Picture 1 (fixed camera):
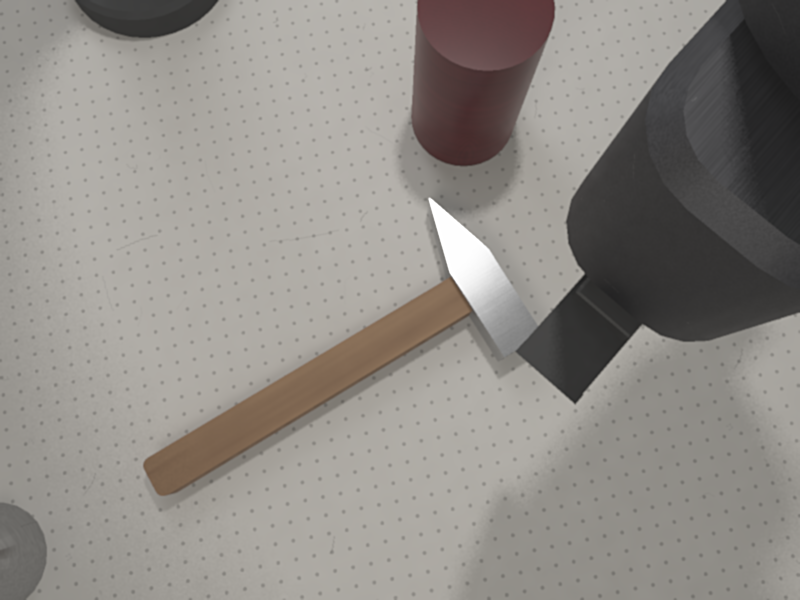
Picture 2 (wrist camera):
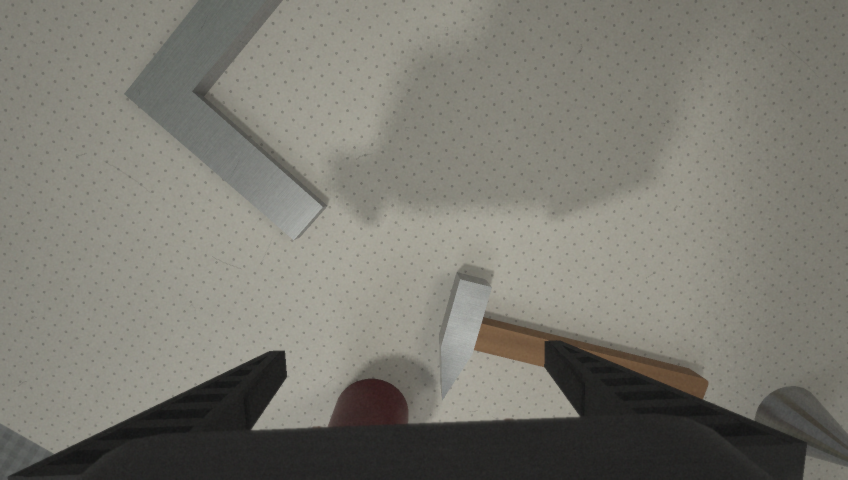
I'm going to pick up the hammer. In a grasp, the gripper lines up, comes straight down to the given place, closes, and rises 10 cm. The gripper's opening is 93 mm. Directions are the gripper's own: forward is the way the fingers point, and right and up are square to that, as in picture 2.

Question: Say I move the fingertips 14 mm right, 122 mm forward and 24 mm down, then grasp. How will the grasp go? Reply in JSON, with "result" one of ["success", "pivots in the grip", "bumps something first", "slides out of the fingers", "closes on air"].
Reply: {"result": "success"}
